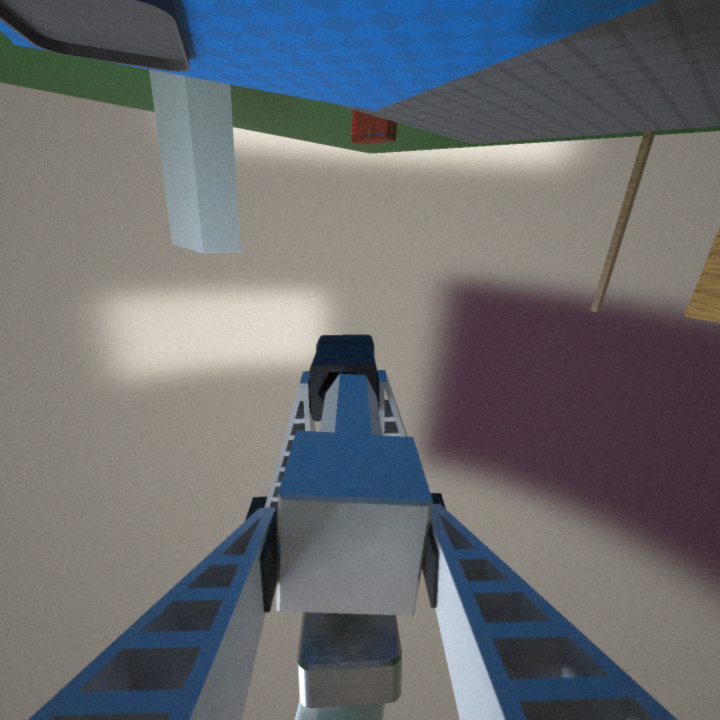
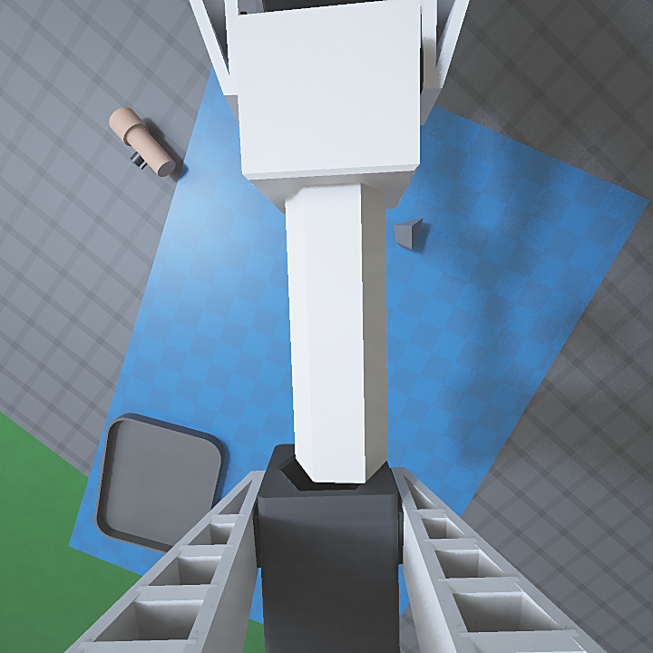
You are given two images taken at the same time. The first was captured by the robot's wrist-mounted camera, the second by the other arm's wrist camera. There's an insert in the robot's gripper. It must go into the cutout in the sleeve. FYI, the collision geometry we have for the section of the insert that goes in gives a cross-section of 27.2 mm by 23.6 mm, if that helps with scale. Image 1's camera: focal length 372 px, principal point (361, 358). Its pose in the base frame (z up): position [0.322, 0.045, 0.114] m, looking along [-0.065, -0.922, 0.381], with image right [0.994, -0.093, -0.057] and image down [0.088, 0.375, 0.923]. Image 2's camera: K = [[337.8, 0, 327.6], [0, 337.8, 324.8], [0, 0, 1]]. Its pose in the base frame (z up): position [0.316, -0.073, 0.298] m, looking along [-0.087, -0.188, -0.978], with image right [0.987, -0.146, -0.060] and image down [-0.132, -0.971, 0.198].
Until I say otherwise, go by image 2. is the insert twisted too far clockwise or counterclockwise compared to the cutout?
clockwise
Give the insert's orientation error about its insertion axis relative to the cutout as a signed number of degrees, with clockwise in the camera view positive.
5°
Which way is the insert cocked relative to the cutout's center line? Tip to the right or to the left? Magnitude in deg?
0 degrees
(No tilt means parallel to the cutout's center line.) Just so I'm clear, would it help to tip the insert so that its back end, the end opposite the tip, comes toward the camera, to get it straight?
No
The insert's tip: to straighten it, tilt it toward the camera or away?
Toward, by 2°.
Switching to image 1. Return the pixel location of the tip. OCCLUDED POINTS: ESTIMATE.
(351, 394)
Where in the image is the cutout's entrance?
(343, 393)
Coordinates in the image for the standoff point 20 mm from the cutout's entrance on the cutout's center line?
(342, 408)
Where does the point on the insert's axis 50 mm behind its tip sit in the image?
(351, 443)
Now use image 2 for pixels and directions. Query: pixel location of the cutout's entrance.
(327, 465)
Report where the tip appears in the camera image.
(341, 461)
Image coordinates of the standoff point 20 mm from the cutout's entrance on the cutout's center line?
(325, 399)
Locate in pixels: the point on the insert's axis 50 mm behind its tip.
(337, 290)
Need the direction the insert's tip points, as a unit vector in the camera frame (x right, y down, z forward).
[0.03, 0.99, 0.11]
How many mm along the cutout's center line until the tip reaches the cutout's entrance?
1.2 mm
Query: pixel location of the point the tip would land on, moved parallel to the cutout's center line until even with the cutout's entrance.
(341, 465)
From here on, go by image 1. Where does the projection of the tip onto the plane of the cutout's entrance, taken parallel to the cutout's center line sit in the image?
(351, 393)
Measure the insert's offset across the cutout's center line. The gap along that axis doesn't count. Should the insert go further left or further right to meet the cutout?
left
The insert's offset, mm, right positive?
4.0 mm
